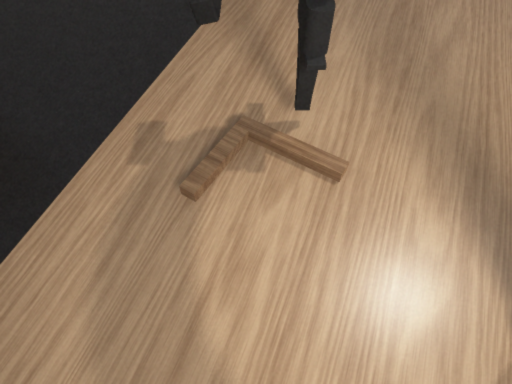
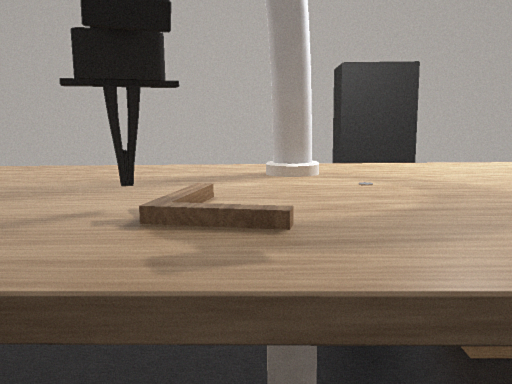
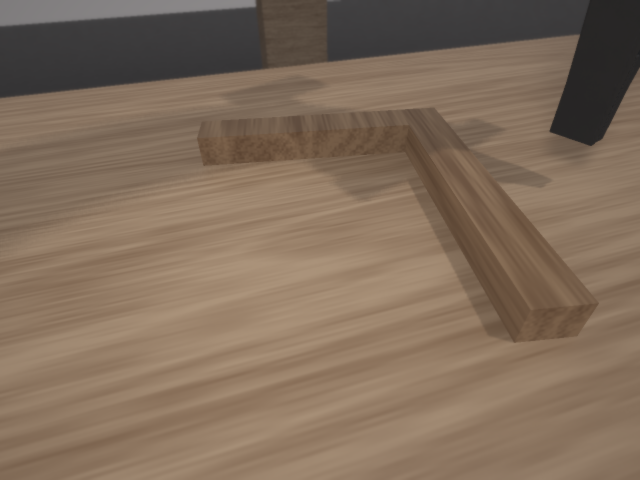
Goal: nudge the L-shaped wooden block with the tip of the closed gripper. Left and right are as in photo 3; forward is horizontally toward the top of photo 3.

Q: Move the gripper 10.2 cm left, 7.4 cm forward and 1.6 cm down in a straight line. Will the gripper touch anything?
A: Yes.
